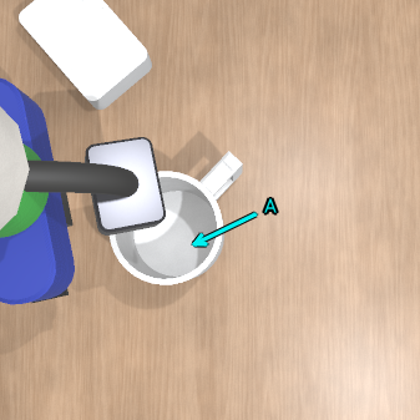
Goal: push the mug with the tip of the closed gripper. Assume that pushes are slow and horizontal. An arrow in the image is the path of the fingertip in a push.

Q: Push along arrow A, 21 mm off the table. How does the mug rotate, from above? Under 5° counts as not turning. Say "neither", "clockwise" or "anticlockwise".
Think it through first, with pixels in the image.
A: The push goes from (255, 214) to (194, 243).
In the image, it goes mostly left.
The center of mass is at (179, 224).
The push's line passes below the center of mass.
Pushing left, below the center of mass, turns it clockwise.
Answer: clockwise
